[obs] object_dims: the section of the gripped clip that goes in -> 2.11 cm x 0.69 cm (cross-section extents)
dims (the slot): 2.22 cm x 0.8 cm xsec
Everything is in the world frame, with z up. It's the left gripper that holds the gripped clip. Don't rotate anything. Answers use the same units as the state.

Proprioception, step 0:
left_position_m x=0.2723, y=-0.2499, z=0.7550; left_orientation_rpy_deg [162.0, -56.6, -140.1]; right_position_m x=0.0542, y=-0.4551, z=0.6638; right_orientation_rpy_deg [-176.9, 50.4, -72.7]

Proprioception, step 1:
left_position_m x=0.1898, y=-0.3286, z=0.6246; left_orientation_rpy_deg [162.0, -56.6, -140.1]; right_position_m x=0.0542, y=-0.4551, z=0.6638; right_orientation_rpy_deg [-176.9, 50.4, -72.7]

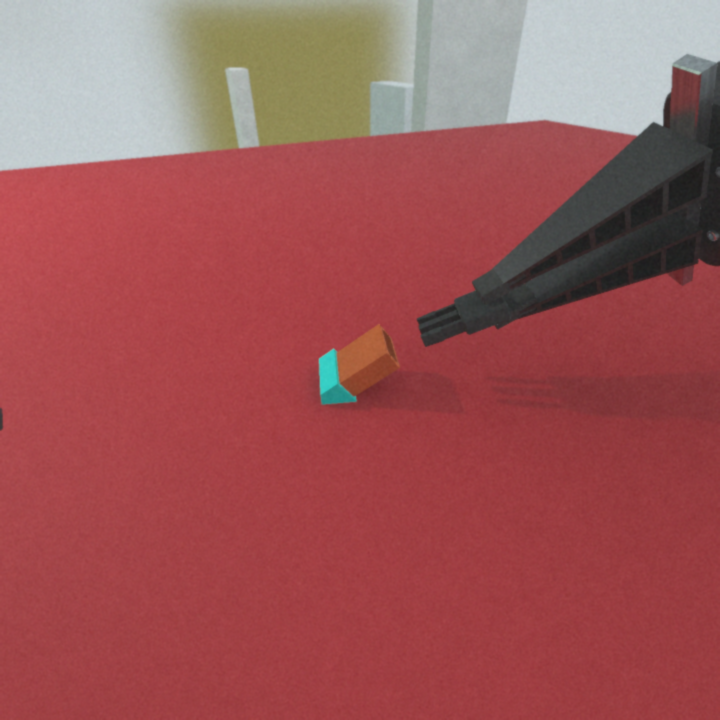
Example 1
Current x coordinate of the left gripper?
0.1898 m
